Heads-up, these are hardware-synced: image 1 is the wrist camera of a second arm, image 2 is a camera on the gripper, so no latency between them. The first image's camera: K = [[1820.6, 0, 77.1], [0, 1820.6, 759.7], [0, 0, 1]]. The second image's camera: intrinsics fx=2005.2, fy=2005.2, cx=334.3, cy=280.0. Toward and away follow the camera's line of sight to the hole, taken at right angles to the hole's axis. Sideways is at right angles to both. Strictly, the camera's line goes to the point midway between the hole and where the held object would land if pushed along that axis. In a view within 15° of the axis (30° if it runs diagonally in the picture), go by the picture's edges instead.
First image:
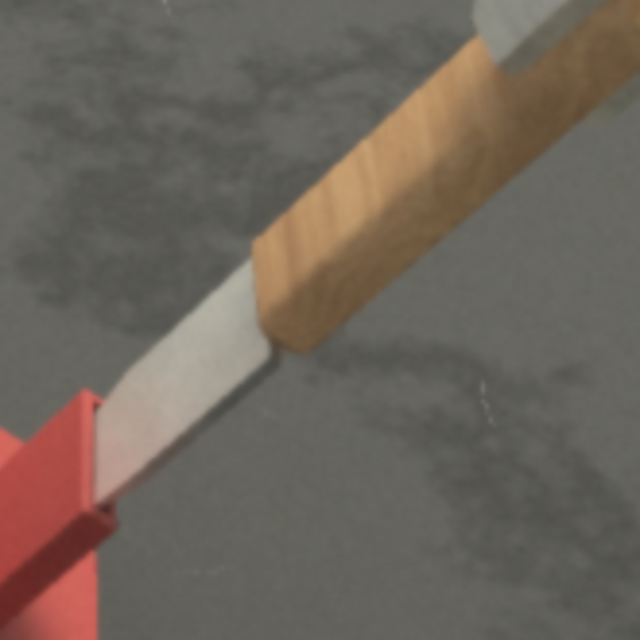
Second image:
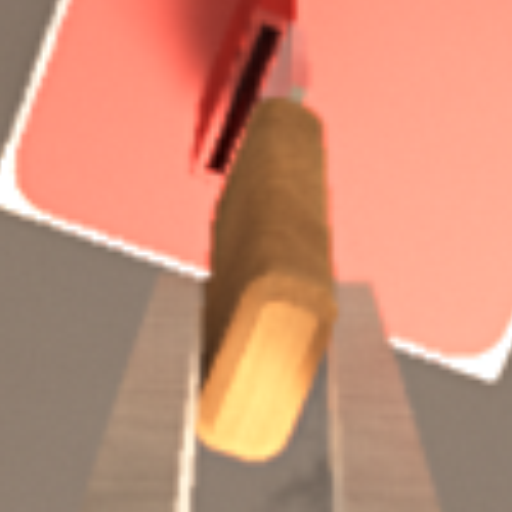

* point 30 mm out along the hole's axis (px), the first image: [242, 330]
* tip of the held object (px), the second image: [269, 84]
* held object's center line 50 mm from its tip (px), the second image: [267, 210]

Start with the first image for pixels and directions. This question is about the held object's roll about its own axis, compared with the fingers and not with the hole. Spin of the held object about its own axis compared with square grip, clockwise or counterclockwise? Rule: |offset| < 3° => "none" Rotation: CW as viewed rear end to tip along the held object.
clockwise

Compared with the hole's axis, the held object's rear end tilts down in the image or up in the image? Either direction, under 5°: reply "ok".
ok
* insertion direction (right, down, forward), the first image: [-0.64, 0.48, 0.60]
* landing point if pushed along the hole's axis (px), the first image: [88, 468]
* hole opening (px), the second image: [242, 100]
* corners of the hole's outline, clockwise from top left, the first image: [92, 399], [108, 409], [110, 516], [94, 506]
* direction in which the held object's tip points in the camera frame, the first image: [-0.64, 0.48, 0.60]
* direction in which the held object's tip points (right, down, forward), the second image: [-0.03, -0.39, 0.92]
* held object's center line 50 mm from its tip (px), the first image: [351, 234]

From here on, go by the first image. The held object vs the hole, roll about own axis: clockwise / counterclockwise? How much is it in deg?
0°
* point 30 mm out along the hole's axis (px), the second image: [239, 172]
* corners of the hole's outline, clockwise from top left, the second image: [262, 22], [282, 30], [223, 176], [204, 169]
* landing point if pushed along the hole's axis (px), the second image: [269, 80]

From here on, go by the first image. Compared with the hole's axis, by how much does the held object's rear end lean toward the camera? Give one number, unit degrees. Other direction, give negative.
0
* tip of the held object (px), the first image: [98, 459]

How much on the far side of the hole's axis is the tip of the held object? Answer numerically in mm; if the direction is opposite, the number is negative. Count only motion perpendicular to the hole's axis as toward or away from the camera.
-5
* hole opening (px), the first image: [101, 456]

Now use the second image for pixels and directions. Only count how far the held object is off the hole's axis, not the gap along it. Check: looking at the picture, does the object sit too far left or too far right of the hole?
Too far right

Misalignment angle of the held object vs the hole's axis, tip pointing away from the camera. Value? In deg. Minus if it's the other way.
0

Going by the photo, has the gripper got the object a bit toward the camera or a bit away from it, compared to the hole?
A bit toward the camera, 3 mm.

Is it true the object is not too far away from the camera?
Yes
